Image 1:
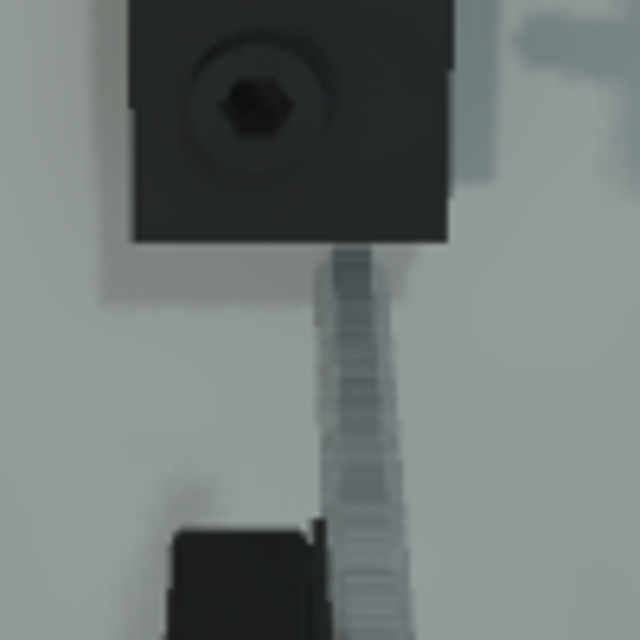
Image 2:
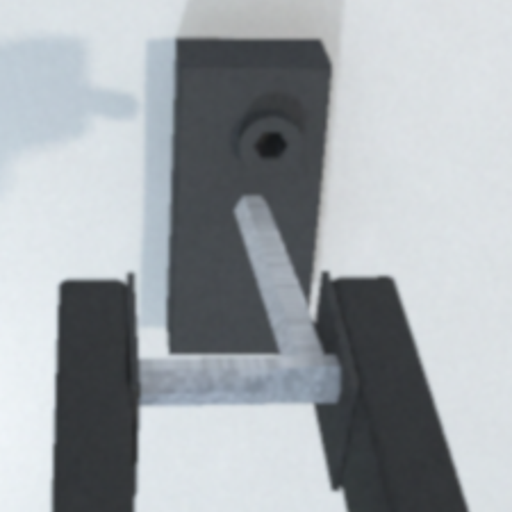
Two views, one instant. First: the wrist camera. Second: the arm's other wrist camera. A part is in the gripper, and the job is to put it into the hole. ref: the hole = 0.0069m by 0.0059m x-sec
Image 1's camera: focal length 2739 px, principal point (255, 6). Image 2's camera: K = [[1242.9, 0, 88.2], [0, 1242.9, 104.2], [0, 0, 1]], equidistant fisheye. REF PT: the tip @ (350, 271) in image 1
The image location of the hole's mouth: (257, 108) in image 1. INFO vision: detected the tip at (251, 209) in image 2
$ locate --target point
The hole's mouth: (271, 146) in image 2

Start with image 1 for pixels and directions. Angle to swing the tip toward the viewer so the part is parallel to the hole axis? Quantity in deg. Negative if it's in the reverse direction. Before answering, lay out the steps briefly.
If it were straight, the part would be seen about 24° from end-on
It's seen about 33° from end-on
Its tail end leans 33 - 24 = 9° away from the viewer, so its tip points toward the viewer
=> -9
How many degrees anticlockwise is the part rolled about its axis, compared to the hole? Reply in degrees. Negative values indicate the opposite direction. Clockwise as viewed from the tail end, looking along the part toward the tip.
0
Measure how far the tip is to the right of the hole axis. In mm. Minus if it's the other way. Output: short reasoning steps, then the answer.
Tip at (350, 271), hole at (257, 108)
Gap along the axis ≈ 31.3 mm
Pushed straight in, it lands at (335, 135)
Its miss has a component of 76.7 px to the right
Scale that way ≈ 10.56 px/mm
Offset = 76.7 / 10.56 = 7.3 mm
=> 7.3
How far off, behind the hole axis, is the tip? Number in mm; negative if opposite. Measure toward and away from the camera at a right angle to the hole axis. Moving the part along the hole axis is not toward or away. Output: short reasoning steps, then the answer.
Image 1: tip at (350, 271), hole at (257, 108)
Image 2: tip at (251, 209), hole at (271, 146)
Let g be the gap along the axis, d the offset away from image 1's camera, and s the offset to the right in image 1
s ≈ 7.3 mm
In image 1 it looks 13.9 mm out along the axis: 0.35 g + 0.93 d - 0.04 s = 13.9
In image 2 it looks 9.9 mm out along the axis: 0.46 g - 0.87 d - 0.21 s = 9.9
Solving: g = 31.4 mm, d = 3.5 mm
=> 3.5
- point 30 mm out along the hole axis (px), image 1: (261, 235)
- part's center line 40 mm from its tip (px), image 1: (367, 580)
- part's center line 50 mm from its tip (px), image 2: (295, 330)
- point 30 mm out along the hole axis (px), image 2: (290, 219)
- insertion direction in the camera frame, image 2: [0.01, -0.41, 0.91]
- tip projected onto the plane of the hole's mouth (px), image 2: (235, 133)
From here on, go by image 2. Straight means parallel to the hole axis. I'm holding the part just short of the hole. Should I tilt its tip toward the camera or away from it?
Toward the camera.
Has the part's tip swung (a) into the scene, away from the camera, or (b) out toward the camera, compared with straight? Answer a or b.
a
